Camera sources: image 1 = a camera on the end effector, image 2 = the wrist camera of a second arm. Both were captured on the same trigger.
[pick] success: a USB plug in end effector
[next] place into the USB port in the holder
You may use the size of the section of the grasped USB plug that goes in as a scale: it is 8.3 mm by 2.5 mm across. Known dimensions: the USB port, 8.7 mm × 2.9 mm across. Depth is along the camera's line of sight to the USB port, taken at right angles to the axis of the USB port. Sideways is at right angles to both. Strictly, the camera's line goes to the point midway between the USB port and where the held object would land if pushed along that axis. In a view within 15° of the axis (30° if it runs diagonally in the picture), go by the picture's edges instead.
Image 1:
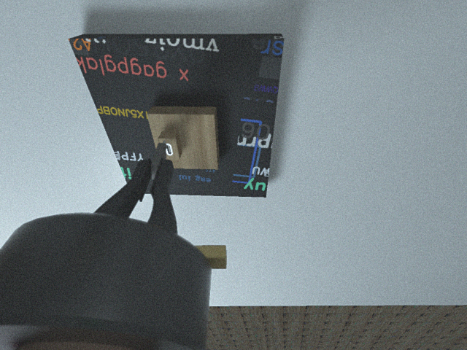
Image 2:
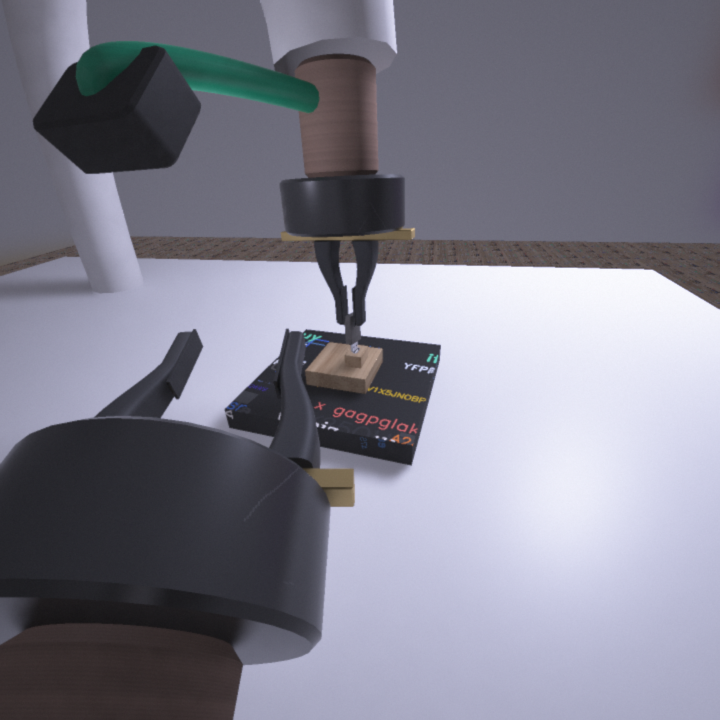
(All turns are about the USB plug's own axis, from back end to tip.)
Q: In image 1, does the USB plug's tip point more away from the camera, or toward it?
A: away

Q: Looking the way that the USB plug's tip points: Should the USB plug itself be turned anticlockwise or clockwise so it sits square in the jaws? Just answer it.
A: anticlockwise

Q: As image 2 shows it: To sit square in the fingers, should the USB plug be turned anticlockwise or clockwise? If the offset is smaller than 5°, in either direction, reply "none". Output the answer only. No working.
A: anticlockwise
